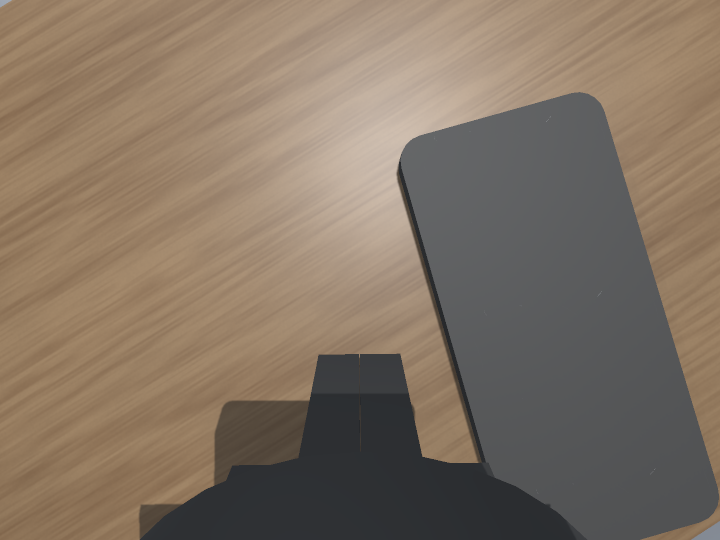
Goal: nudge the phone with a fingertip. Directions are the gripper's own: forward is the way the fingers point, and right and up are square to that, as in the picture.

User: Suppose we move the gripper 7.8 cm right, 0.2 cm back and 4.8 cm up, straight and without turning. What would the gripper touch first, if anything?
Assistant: The phone
